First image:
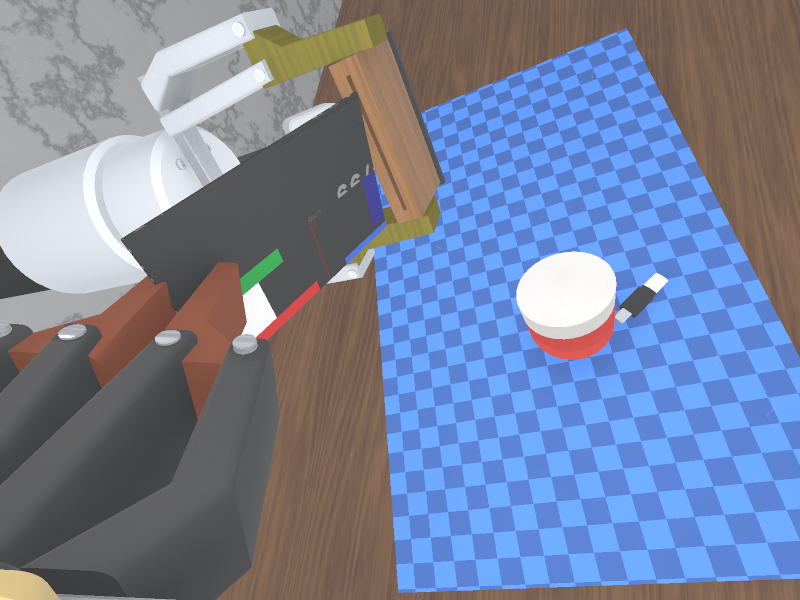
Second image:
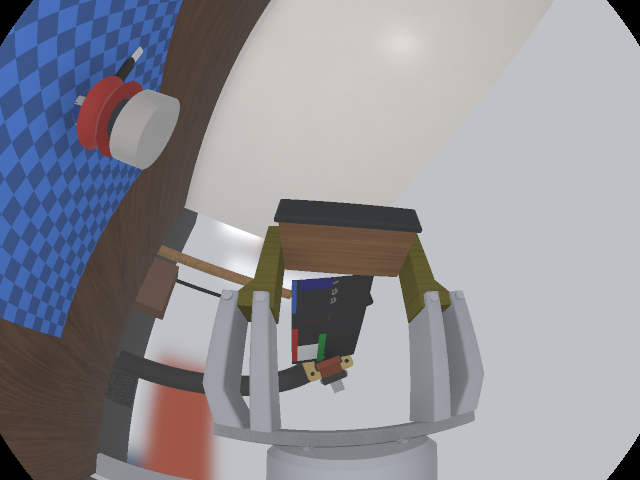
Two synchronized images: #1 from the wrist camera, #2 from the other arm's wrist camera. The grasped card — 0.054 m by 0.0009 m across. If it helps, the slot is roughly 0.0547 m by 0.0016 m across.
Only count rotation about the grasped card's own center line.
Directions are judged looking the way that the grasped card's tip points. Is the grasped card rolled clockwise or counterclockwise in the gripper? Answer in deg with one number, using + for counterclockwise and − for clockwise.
14.4
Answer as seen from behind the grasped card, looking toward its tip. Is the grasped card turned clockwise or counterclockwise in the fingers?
counterclockwise
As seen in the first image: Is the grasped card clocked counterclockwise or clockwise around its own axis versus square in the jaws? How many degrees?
counterclockwise, 14.4°
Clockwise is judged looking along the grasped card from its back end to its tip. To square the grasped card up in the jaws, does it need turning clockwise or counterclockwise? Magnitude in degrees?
clockwise, 14.4°
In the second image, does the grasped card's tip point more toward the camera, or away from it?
toward
